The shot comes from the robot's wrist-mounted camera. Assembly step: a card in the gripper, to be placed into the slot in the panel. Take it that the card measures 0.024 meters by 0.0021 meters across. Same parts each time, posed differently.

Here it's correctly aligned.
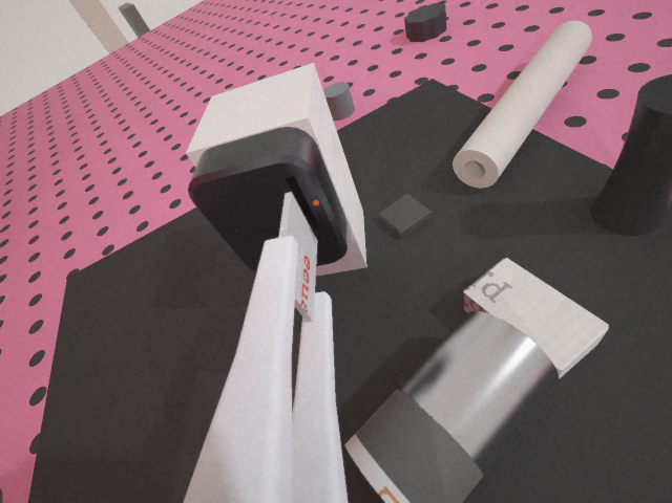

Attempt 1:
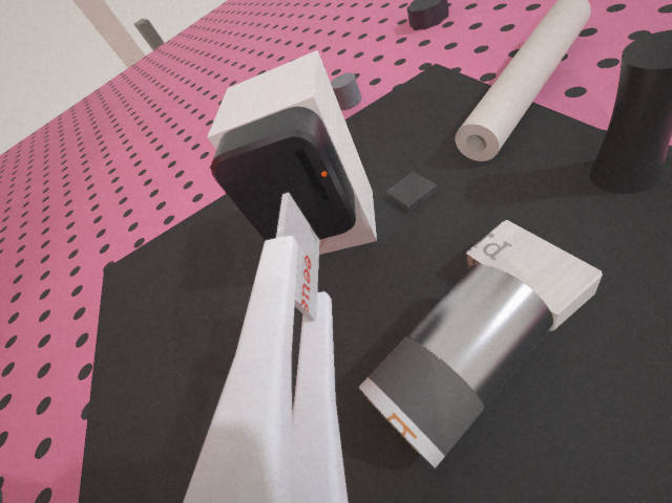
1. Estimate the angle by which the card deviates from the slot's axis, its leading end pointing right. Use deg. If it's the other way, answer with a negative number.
0
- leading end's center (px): (302, 218)
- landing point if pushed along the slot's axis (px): (306, 172)

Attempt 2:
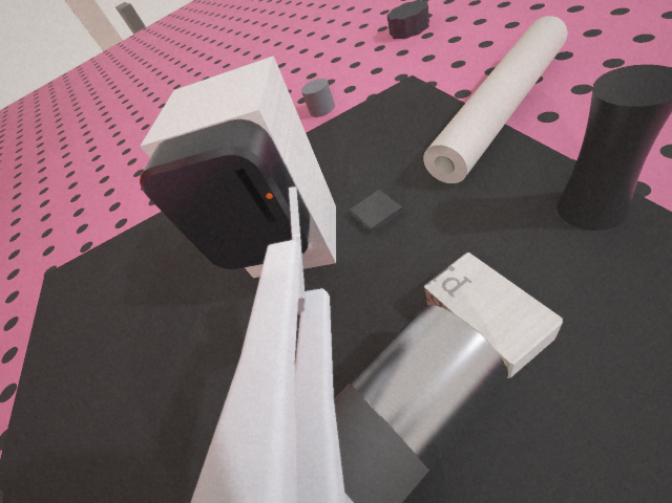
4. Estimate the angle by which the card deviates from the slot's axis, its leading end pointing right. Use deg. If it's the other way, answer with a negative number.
-11
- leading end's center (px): (293, 206)
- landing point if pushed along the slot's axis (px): (295, 188)

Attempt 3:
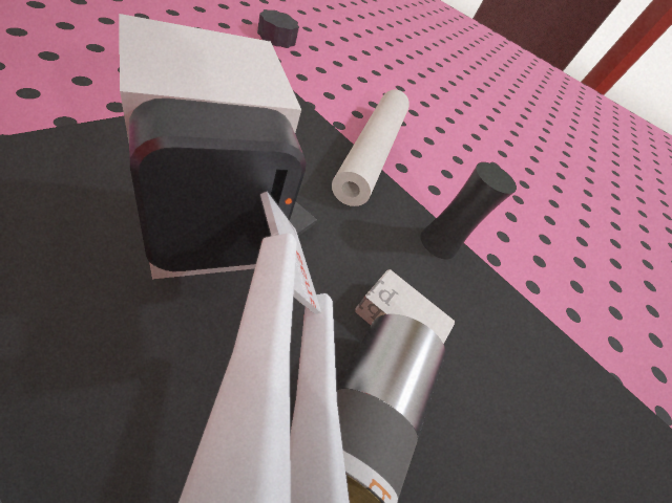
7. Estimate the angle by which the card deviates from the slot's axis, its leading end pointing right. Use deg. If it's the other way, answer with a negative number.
1
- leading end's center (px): (279, 213)
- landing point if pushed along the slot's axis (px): (278, 210)

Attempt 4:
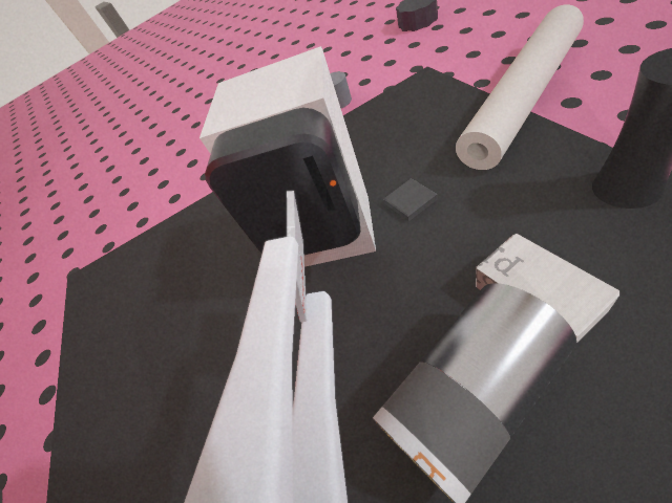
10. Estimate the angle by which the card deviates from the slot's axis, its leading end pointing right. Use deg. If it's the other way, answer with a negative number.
-3
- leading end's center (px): (295, 218)
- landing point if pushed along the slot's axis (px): (296, 192)

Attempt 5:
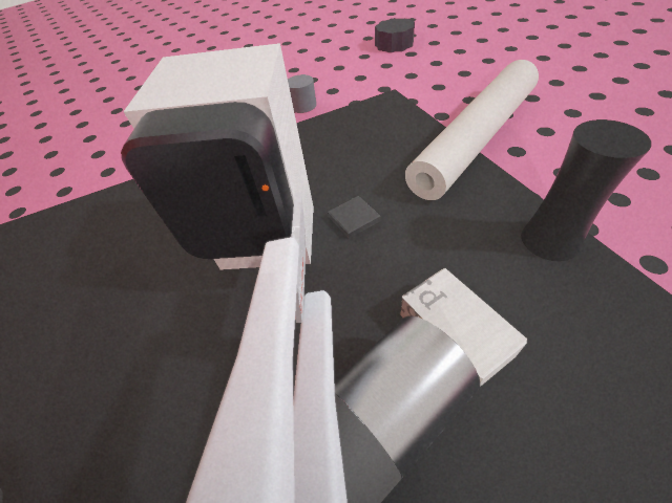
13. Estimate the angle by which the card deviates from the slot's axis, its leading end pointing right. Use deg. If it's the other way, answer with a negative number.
-1
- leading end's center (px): (300, 219)
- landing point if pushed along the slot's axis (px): (301, 207)

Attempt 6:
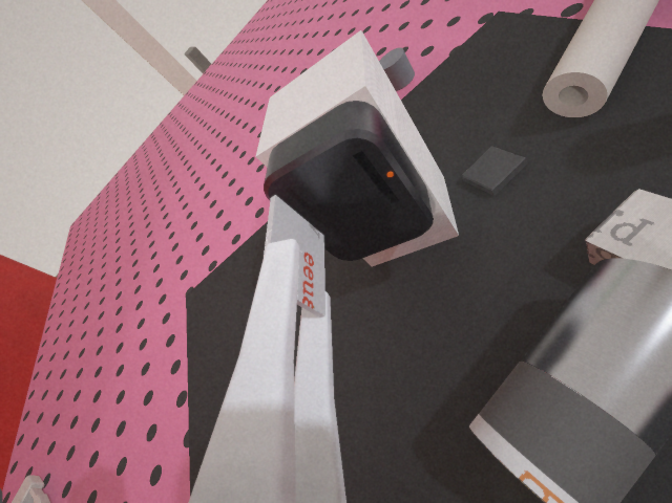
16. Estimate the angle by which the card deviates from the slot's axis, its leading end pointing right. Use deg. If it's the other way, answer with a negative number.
-3
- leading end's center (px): (299, 217)
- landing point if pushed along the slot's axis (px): (300, 198)

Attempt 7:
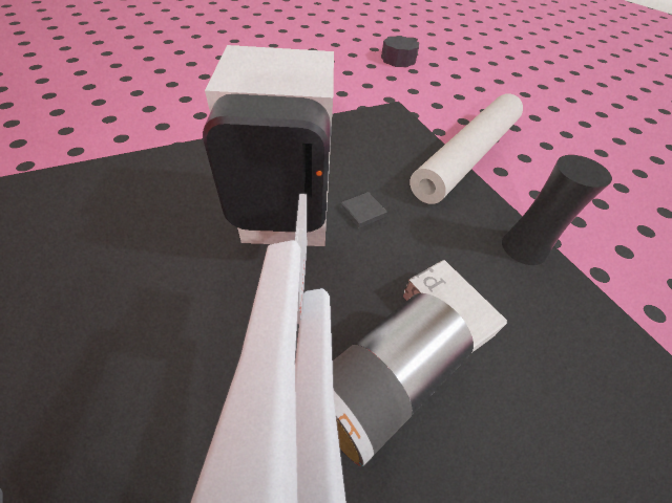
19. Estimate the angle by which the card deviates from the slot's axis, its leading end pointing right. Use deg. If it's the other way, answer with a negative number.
0
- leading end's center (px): (303, 220)
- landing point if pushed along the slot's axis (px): (307, 171)
